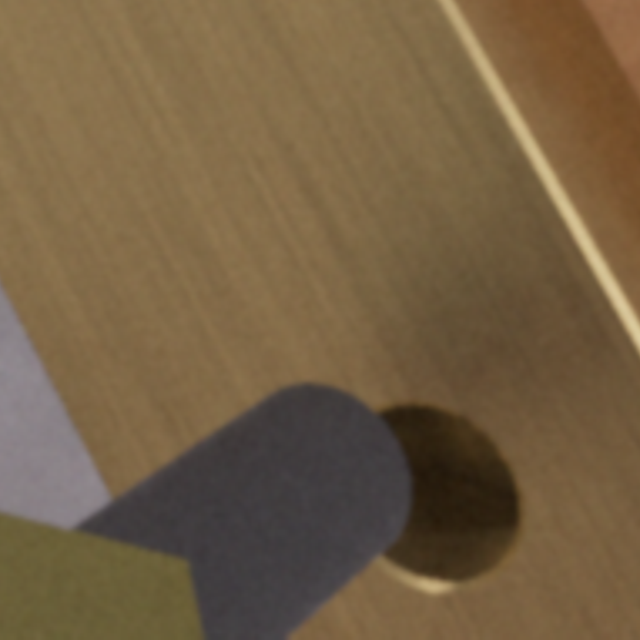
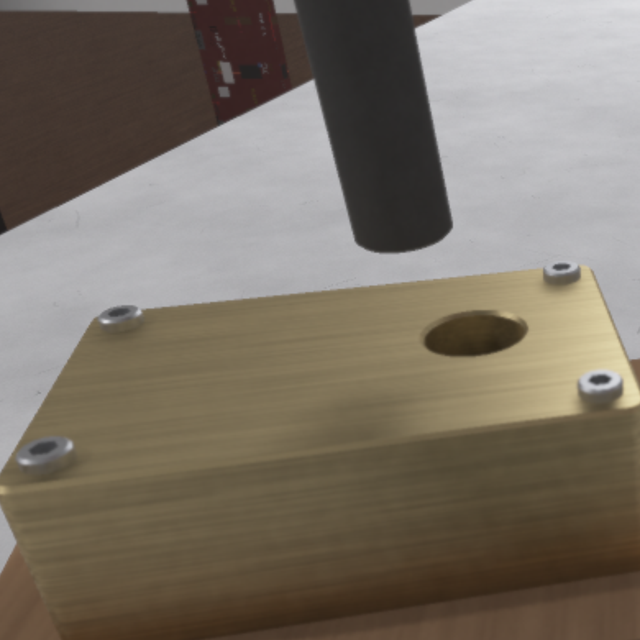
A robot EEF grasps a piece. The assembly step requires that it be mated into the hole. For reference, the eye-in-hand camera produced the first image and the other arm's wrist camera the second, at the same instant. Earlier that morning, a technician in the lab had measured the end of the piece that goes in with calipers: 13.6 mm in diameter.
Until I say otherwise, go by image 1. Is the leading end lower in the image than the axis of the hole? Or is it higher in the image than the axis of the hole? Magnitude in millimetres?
7 mm higher
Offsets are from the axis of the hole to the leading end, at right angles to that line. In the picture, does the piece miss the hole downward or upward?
It misses upward in the picture.
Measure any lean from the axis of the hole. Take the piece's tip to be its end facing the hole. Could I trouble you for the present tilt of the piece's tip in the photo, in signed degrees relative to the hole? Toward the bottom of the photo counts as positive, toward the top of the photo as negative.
+2°
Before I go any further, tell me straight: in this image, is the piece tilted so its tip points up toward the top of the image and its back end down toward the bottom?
No
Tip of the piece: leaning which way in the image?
Right
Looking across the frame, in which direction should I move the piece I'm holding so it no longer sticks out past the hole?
To the right.
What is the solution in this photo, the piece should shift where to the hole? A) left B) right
B
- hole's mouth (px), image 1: [426, 496]
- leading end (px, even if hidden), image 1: [327, 470]
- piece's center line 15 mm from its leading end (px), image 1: [234, 542]
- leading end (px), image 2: [405, 235]
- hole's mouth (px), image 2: [474, 332]
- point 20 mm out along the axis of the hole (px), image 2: [455, 199]
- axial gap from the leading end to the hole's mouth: 15 mm
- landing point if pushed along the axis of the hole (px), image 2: [421, 332]
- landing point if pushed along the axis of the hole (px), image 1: [398, 401]
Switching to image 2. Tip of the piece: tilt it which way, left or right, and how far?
3° to the left
